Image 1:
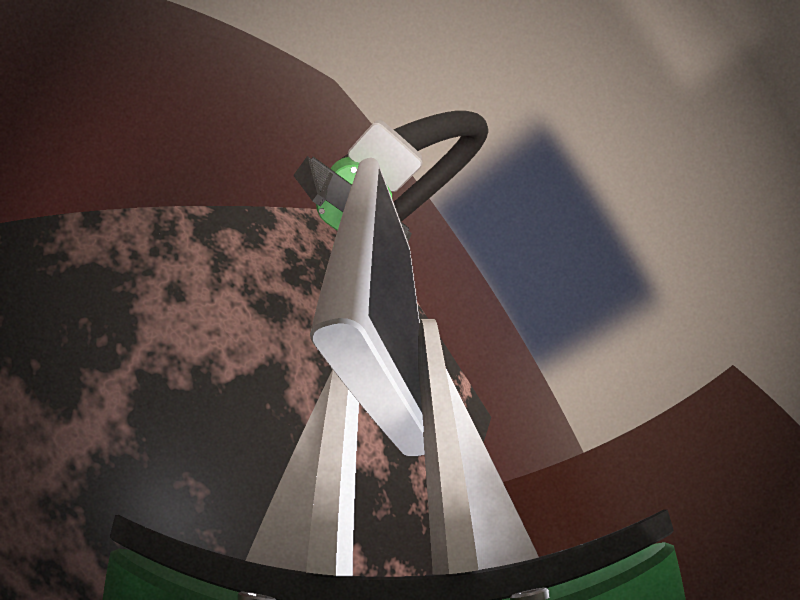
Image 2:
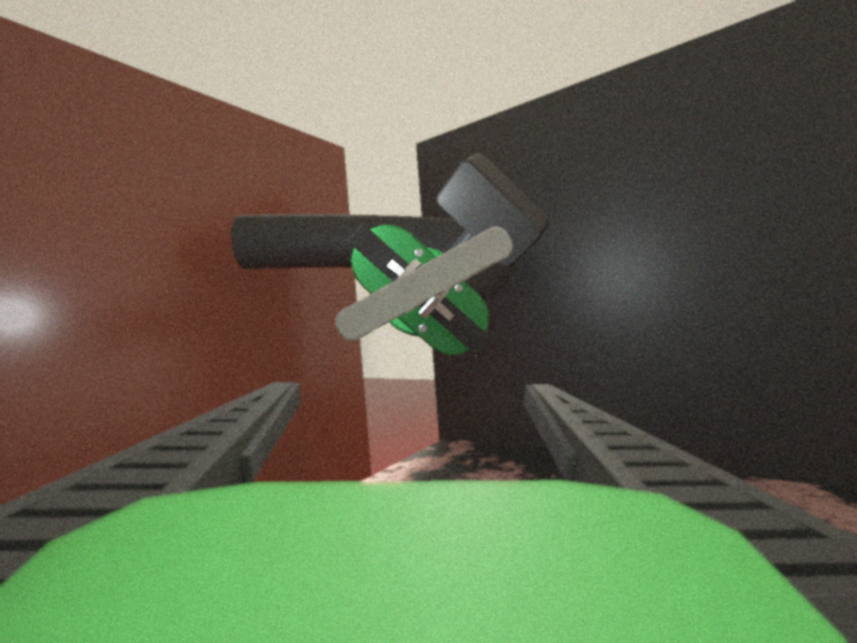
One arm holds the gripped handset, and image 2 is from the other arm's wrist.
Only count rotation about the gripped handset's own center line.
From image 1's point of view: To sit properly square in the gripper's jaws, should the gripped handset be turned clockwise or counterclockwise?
clockwise
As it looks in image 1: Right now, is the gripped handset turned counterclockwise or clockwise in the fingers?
counterclockwise
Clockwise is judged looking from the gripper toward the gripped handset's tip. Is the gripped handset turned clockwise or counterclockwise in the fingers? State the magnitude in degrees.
19.3° counterclockwise
